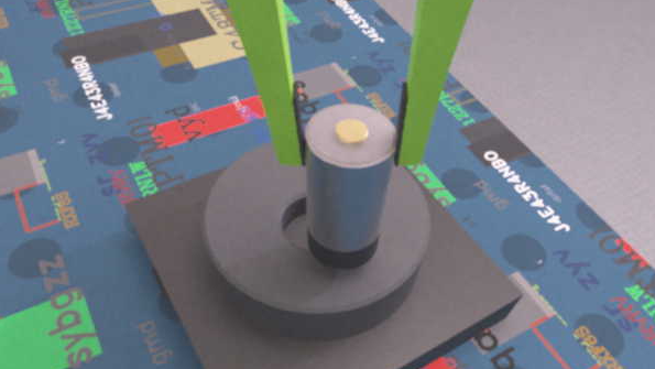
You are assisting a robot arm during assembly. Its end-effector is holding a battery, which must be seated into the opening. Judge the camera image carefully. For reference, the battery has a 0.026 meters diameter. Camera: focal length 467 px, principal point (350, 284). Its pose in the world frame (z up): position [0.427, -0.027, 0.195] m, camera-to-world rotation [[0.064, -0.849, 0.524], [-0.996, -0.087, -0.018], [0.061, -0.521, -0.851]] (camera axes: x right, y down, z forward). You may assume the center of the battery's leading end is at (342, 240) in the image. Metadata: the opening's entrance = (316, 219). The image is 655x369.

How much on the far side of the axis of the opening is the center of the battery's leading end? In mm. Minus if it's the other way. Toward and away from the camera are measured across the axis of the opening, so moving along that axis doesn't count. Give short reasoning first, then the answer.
Lower end at (342, 240), opening at (316, 219)
Gap along the axis ≈ 7.6 mm
Pushed straight in, it lands at (341, 252)
Its miss has a component of 31.8 px nearer to the camera
Scale that way ≈ 2.04 px/mm
Offset = 31.8 / 2.04 = 15.6 mm
Final answer: -15.6
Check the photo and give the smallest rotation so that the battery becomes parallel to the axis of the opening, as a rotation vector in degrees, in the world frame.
[0, 0, 0]
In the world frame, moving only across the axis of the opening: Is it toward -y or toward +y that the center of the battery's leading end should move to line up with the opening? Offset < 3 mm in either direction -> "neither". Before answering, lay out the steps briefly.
Move to the right ≈ -10.3 mm, along [0.06, -1.00, 0.00]
Move further from the camera ≈ 15.6 mm, along [1.00, 0.06, 0.00]
y: -10.3 × -1.0 + 15.6 × 0.06 = 11.2 mm
Final answer: +y
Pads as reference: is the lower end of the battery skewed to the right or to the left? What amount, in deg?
3 degrees left
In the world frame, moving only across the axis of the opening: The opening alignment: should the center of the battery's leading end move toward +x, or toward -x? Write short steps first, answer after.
Move to the right ≈ -10.3 mm, along [0.06, -1.00, 0.00]
Move further from the camera ≈ 15.6 mm, along [1.00, 0.06, 0.00]
x: -10.3 × 0.06 + 15.6 × 1.0 = 15.0 mm
Final answer: +x
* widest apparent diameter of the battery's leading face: 70 px
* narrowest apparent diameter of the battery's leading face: 56 px
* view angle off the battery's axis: 37 degrees
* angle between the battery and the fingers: 8 degrees
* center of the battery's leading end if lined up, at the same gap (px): (316, 207)
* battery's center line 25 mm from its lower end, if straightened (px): (346, 194)
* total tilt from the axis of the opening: 0 degrees
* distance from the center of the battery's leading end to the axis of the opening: 18.7 mm
